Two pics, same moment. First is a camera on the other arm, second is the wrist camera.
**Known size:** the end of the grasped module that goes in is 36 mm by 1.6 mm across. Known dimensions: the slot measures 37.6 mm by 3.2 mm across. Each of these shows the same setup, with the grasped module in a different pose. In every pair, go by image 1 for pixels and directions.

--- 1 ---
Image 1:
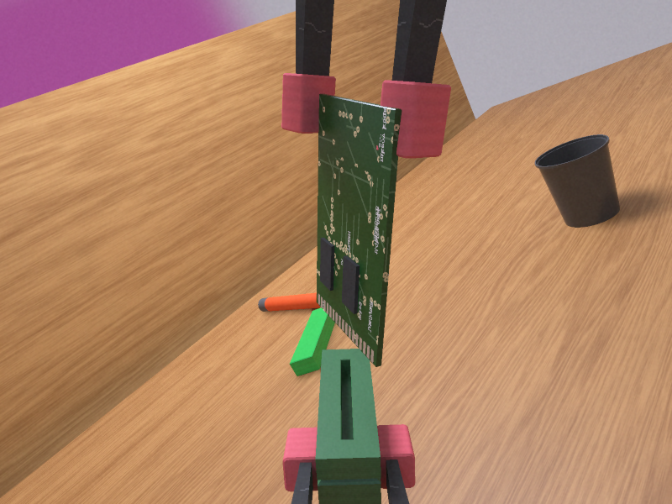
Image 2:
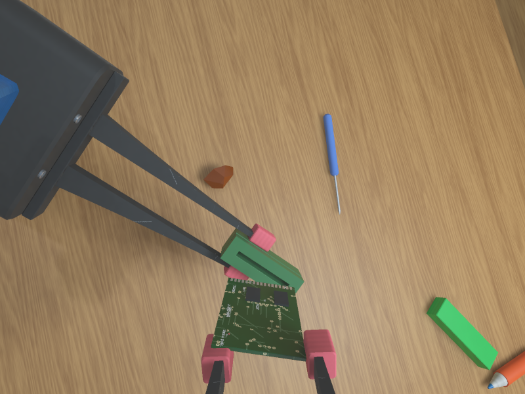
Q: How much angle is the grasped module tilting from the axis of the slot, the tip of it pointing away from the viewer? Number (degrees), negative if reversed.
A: 3
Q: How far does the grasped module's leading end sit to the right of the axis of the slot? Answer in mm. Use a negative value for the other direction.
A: 0.5
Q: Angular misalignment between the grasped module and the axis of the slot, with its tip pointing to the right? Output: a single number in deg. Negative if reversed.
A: -4
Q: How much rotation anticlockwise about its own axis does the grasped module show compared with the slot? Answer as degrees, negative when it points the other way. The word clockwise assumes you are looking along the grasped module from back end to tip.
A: 27
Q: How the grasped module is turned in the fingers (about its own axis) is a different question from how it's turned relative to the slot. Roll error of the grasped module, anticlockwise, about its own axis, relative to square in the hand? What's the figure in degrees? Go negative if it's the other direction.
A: -11
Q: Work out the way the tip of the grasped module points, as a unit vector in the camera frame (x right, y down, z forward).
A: [-0.03, 0.92, 0.39]

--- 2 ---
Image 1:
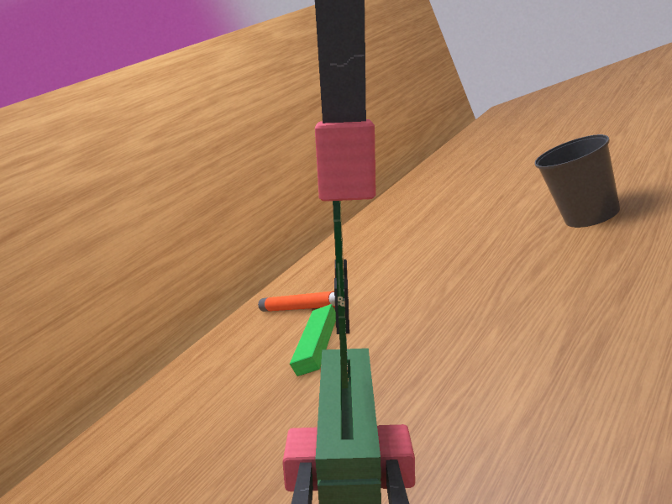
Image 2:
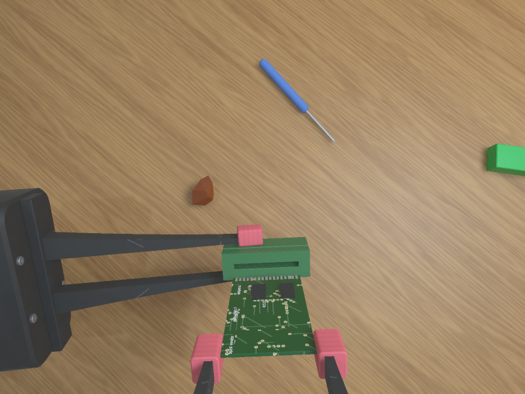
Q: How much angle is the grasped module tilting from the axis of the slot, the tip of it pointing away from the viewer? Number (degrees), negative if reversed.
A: 0
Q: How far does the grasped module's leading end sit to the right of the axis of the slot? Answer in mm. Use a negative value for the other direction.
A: 0.0
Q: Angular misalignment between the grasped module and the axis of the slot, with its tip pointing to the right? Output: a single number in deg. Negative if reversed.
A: 0
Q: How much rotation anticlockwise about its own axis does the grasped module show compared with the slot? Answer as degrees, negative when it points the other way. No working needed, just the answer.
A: 0
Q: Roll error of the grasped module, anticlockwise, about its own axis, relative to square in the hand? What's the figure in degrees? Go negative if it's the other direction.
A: 0
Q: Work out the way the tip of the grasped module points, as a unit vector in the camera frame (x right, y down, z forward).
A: [0.05, 0.94, 0.35]

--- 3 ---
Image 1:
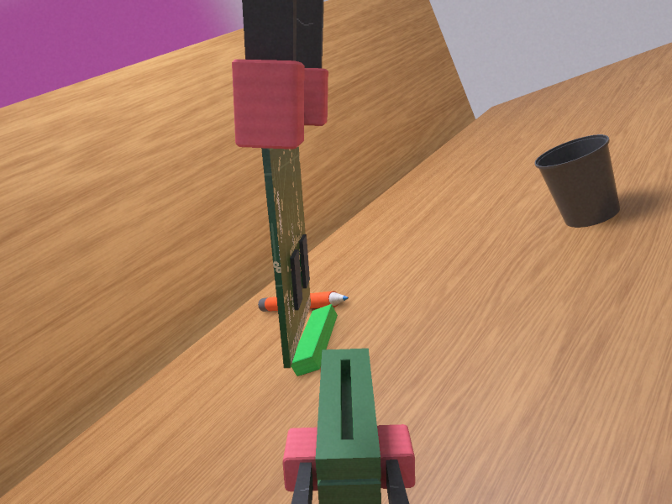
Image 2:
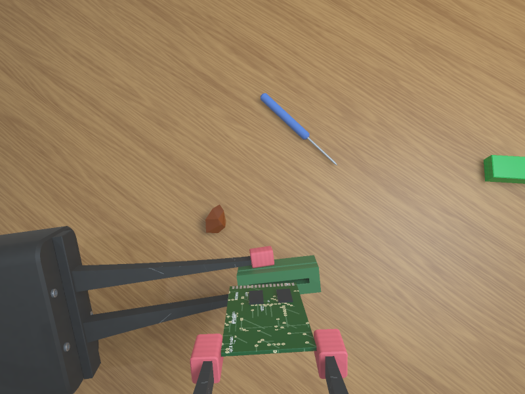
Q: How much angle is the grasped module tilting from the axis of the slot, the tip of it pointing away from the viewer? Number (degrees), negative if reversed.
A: -3
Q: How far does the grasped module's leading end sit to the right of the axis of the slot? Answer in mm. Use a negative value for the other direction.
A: -12.3
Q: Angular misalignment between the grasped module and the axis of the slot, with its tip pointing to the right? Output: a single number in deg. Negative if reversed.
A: 0
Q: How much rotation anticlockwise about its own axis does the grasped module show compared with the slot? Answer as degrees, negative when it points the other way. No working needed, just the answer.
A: -4
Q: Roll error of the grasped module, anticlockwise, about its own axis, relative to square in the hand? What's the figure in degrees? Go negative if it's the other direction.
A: 0
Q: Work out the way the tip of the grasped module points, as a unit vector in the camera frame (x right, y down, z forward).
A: [0.05, 0.95, 0.30]

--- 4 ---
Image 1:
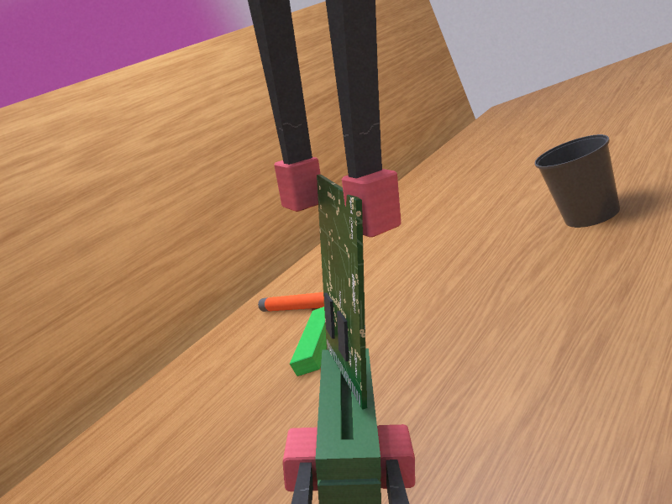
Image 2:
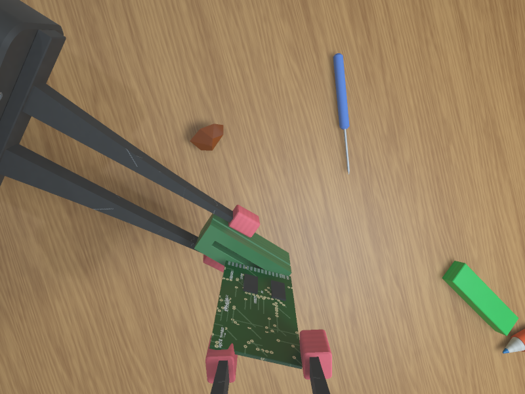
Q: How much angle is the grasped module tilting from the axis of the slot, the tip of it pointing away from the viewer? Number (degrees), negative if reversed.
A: 0
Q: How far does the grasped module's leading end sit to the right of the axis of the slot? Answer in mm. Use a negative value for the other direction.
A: -0.2
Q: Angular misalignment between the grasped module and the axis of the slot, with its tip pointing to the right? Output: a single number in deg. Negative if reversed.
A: 0
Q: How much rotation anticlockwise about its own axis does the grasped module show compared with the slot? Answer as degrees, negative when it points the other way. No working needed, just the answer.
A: 18
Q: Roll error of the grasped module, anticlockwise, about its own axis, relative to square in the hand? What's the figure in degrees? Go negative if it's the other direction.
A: -18
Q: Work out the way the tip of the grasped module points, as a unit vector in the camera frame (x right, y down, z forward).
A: [0.04, 0.94, 0.35]

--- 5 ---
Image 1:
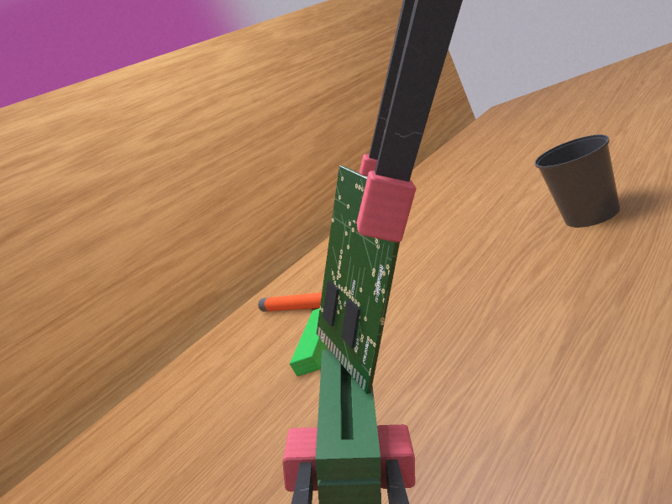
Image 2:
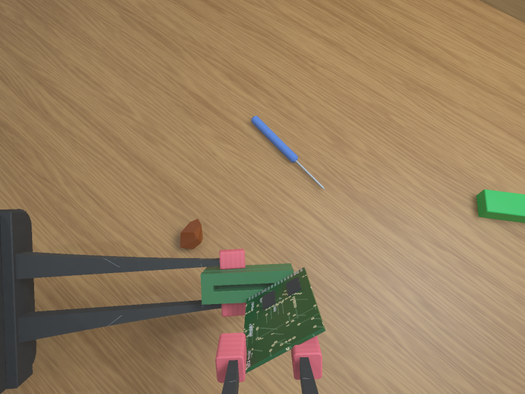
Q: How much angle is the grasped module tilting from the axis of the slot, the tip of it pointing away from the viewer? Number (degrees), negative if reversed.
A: 0
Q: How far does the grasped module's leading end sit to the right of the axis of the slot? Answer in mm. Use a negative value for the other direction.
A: -1.2
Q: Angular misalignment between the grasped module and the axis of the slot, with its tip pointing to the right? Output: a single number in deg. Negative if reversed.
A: -10
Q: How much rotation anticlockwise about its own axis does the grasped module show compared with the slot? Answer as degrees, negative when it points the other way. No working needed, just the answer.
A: 28
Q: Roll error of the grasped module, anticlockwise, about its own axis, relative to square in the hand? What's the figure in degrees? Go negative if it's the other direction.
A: 28
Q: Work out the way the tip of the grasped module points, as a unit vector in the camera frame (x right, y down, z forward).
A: [-0.13, 0.93, 0.34]

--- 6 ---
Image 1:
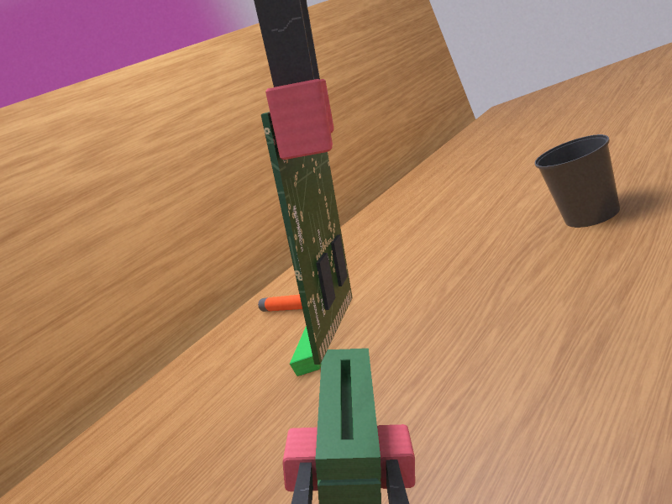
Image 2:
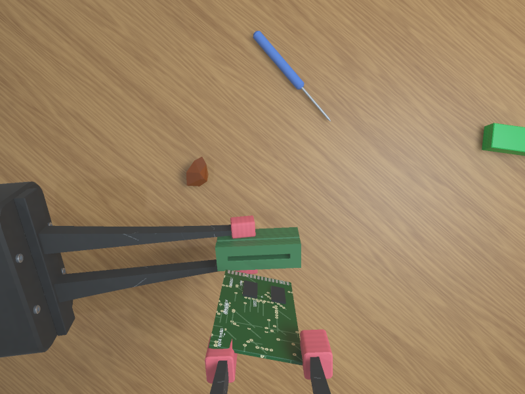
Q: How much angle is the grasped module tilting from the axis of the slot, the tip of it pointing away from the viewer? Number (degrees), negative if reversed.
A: 0
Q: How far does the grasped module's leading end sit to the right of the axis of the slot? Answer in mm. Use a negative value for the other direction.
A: -2.1
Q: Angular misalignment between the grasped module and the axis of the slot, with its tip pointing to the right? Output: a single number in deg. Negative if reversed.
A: 7
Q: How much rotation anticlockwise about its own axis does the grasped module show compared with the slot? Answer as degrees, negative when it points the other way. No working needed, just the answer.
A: -15
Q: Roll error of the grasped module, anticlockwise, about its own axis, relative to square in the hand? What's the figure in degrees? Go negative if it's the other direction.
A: -15
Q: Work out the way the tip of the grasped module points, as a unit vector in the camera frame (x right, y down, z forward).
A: [0.16, 0.92, 0.35]
